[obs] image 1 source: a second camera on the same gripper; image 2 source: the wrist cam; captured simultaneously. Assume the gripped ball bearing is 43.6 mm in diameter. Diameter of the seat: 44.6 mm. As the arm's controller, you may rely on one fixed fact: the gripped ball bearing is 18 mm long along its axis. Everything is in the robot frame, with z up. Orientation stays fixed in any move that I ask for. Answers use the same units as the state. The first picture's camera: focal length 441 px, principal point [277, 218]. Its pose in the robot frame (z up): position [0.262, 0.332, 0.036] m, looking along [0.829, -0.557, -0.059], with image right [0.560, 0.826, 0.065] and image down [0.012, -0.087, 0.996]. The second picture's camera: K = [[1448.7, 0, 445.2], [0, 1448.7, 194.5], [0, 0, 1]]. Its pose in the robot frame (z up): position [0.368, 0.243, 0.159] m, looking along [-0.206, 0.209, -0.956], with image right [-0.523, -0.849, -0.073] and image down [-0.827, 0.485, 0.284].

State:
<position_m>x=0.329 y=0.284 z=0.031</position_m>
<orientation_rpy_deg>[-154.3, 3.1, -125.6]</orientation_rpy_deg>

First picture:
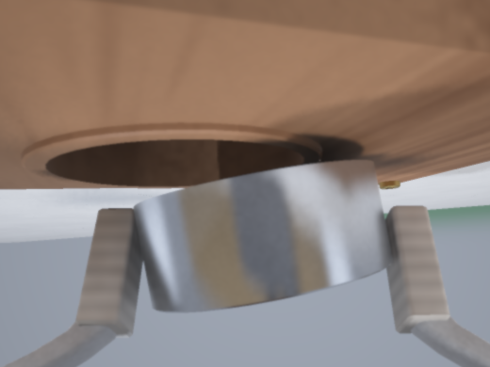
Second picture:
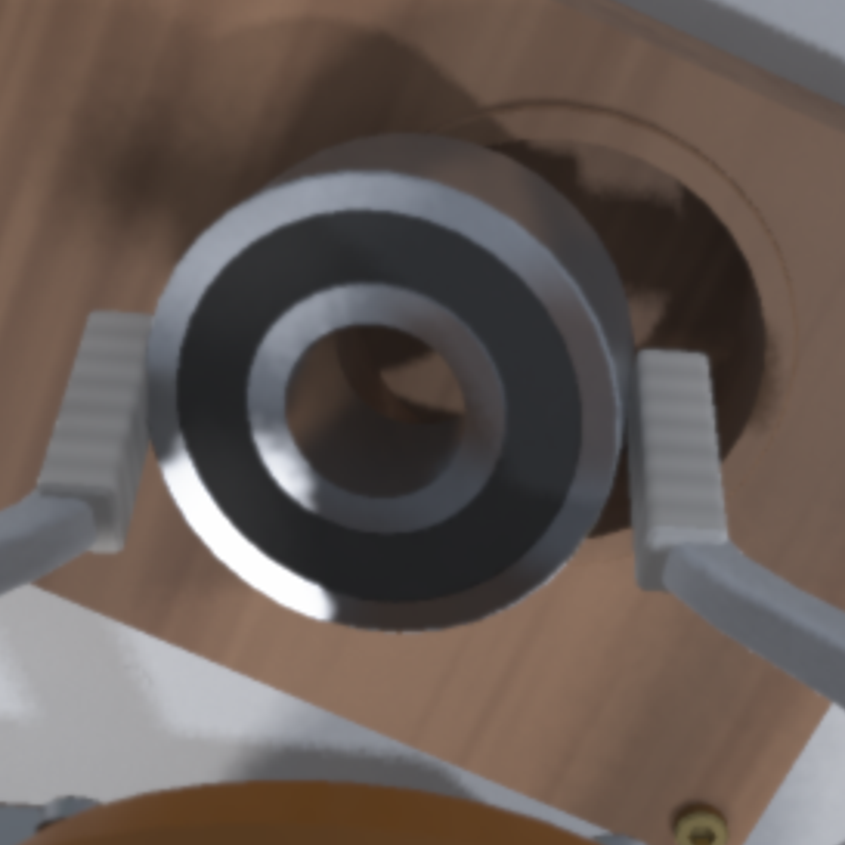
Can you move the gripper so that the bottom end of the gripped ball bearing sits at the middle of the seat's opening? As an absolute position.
x=0.321 y=0.274 z=0.027
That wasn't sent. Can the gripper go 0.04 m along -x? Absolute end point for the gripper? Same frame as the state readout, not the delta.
x=0.289 y=0.284 z=0.031
